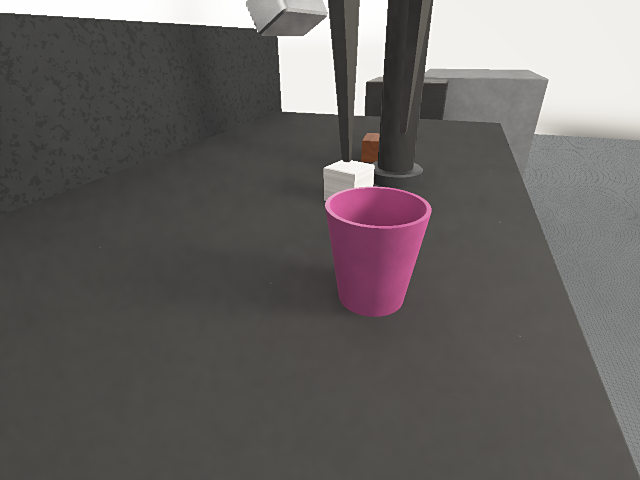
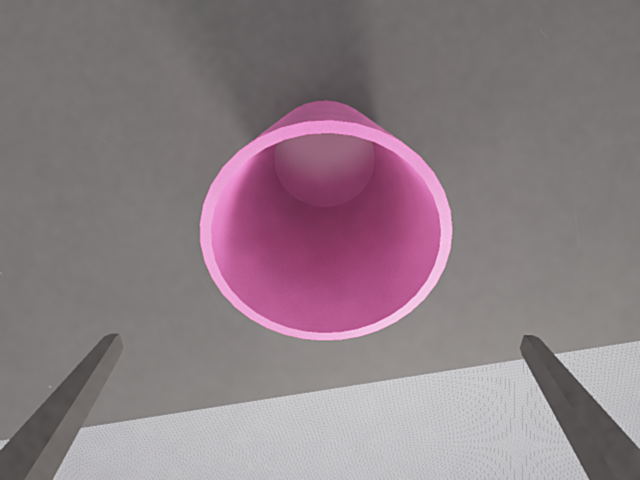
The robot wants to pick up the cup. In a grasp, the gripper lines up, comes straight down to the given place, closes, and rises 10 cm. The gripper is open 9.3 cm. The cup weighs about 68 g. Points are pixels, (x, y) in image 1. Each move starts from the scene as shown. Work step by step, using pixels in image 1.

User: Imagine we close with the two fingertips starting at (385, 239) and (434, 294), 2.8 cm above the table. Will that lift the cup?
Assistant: Way in: clear.
The fingers overlap it by 6.0 cm from their tips.
They meet a corner or a slope.
That's too steep for friction to hold.
Answer: No.

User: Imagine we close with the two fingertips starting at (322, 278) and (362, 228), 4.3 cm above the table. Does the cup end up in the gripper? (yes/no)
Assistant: Way in: clear.
The fingers overlap it by 4.6 cm from their tips.
They meet a corner or a slope.
That's too steep for friction to hold.
Answer: no

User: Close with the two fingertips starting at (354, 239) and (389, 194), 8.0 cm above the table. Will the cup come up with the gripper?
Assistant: Way in: clear.
The fingers overlap it by 0.9 cm from their tips.
Width at the pads: 8.0 cm
Once gripped, the pads press on it head-on.
Weight: about 68 g
Center of mass: (373, 256), 0.3 cm horizontally from the middle of where it's gripped
The pads can hold that.
Answer: Yes.

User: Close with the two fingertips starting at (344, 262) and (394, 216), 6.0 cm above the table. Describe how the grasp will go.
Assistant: Way in: clear.
The fingers overlap it by 2.8 cm from their tips.
Width at the pads: 8.1 cm
Once gripped, the pads press on it head-on.
Weight: about 68 g
Center of mass: (373, 256), 0.5 cm horizontally from the middle of where it's gripped
The pads can hold that.
Answer: It's held firmly, and lifts cleanly.

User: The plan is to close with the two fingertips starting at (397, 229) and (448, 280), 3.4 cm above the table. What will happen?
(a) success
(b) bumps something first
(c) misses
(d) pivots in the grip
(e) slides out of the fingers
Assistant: Way in: clear.
Between the pads: nothing. They close 0.5 cm to the side of it.
Answer: c

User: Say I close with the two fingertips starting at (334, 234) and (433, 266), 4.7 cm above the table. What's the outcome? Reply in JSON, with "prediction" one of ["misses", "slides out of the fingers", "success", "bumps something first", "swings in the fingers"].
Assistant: Way in: clear.
The fingers overlap it by 4.2 cm from their tips.
Width at the pads: 8.0 cm
Once gripped, the pads press on it head-on.
Weight: about 68 g
Center of mass: (373, 256), 0.6 cm horizontally from the middle of where it's gripped
The pads can hold that.
Answer: {"prediction": "success"}

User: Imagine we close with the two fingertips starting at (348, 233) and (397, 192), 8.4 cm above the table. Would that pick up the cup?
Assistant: Way in: clear.
The fingers overlap it by 0.5 cm from their tips.
Width at the pads: 8.1 cm
Once gripped, the pads press on it head-on.
Weight: about 68 g
Center of mass: (373, 256), 1.4 cm horizontally from the middle of where it's gripped
The pads can hold that.
Answer: Yes

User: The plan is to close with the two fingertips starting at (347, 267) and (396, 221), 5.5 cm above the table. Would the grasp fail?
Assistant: Way in: clear.
The fingers overlap it by 3.3 cm from their tips.
Width at the pads: 8.1 cm
Once gripped, the pads press on it head-on.
Weight: about 68 g
Center of mass: (373, 256), 0.3 cm horizontally from the middle of where it's gripped
The pads can hold that.
Answer: No
